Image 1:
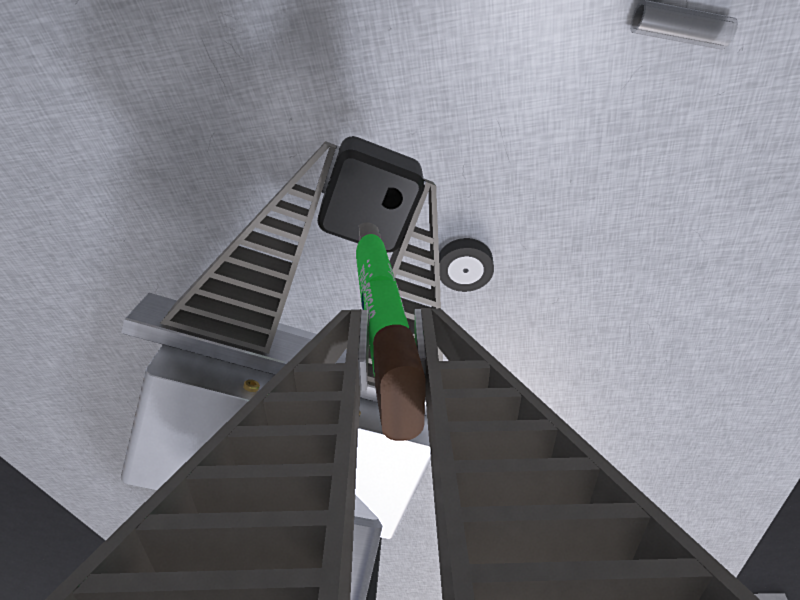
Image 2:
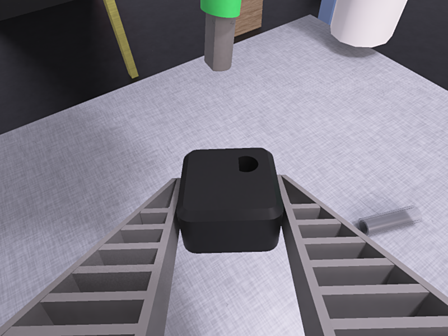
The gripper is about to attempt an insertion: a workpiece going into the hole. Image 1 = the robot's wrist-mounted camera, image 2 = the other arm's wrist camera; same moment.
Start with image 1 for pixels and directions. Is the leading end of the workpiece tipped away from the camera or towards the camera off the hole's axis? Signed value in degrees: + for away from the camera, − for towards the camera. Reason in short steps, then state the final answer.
Leading end at (366, 233)
50 mm back along its center line: (394, 363)
If it were straight, that would be at (359, 362)
The difference has a component of 2.3 px away from the camera
At about 4.65 px/mm, that's 2.3 / 4.65 = 0.5 mm
Its rear end leans asin(0.5 / 50) = 1° that way, so its leading end points towards the camera
Answer: -1
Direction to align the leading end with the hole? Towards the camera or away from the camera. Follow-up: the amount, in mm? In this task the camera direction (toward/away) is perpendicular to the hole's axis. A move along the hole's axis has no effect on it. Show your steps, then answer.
Image 1: leading end at (366, 233), hole at (391, 198)
Image 2: leading end at (216, 65), hole at (246, 163)
Let g be the gap along the axis, d the offset away from image 1's camera, and s the offset to the right in image 1
s ≈ -6.6 mm
In image 1 it looks 8.4 mm out along the axis: 0.37 g + 0.93 d + 0.05 s = 8.4
In image 2 it looks 21.1 mm out along the axis: 0.75 g - 0.6 d + 0.28 s = 21.1
Solving: g = 28.9 mm, d = -2.1 mm
Answer: 2.1 mm away
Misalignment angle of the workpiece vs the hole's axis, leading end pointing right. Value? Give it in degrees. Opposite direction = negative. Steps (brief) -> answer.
Leading end at (366, 233)
50 mm back along its center line: (394, 363)
If it were straight, that would be at (359, 362)
The difference has a component of 34.6 px right
At about 5.96 px/mm, that's 34.6 / 5.96 = 5.8 mm
Its rear end leans asin(5.8 / 50) = 7° that way, so its leading end points left
Answer: -7
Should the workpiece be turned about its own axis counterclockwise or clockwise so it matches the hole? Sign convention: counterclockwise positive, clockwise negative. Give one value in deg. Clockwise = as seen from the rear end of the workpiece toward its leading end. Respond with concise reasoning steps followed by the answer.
Across its leading end, its midline runs from (356, 234) to (376, 233)
Matched to the hole, that would run from (356, 231) to (376, 236)
So it's rolled about 22° counterclockwise
Answer: -22
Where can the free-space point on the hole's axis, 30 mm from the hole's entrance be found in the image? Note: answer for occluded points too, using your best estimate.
(393, 243)
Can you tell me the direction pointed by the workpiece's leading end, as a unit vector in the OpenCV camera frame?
[-0.15, -0.54, 0.83]
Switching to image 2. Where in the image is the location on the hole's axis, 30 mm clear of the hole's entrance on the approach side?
(248, 59)
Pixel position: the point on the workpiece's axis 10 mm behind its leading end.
(219, 15)
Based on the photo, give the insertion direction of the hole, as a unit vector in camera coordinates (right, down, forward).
[0.03, 0.74, 0.67]
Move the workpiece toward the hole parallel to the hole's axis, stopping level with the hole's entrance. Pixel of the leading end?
(221, 165)
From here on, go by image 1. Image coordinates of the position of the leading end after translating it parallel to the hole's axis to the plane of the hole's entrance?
(368, 191)
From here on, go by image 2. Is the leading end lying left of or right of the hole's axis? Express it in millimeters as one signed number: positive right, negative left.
-6.9
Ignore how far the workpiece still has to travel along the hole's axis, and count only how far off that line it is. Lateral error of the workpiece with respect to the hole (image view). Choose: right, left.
Left
